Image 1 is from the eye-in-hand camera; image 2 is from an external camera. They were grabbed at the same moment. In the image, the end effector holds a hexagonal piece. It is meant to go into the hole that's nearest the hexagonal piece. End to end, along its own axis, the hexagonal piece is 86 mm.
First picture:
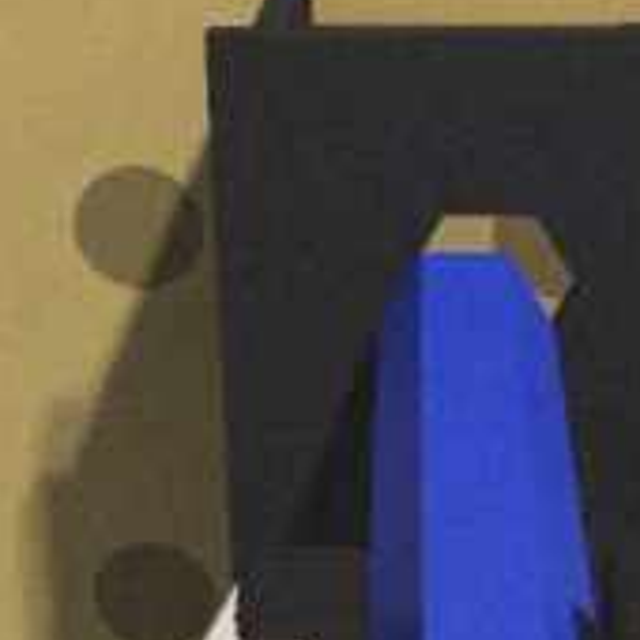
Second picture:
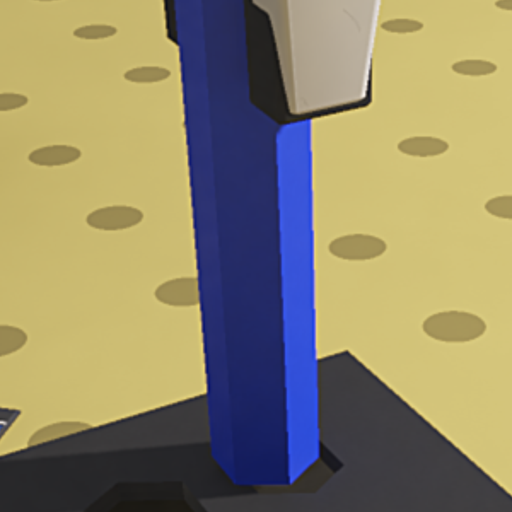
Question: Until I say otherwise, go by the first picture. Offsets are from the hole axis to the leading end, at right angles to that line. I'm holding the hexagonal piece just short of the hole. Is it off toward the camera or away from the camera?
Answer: It's off away from the camera.

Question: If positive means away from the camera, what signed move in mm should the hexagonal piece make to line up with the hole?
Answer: -2.8 mm

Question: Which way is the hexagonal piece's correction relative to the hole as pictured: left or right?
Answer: Right

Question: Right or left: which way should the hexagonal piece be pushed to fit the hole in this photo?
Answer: It should be pushed to the right.

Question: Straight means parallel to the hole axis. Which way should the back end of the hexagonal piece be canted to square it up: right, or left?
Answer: It should be canted left.
